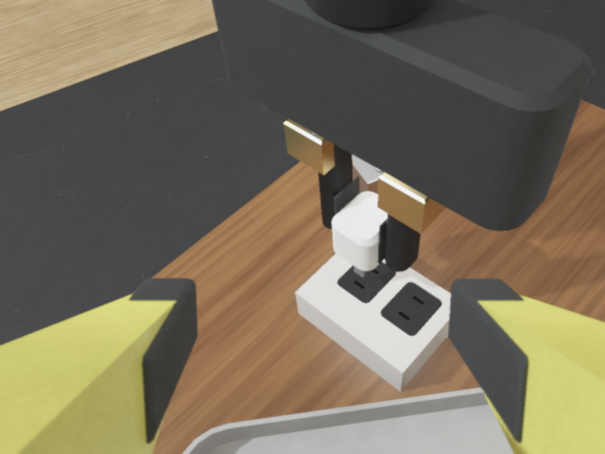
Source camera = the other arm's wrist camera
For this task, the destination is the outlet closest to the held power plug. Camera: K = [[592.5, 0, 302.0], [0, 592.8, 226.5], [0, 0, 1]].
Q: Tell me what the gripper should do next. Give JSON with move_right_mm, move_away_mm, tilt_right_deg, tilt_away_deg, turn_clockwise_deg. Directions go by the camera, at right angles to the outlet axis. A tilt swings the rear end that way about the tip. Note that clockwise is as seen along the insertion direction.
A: {"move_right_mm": 0.0, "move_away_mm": 0.1, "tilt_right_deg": 0, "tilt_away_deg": 0, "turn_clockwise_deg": 0}
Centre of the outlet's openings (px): (366, 277)
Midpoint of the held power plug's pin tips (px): (366, 266)
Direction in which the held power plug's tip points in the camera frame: [0.08, 0.63, 0.78]
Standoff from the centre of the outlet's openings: 10.6 mm
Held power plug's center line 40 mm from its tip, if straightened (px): (367, 220)
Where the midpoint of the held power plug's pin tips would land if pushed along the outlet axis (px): (366, 277)
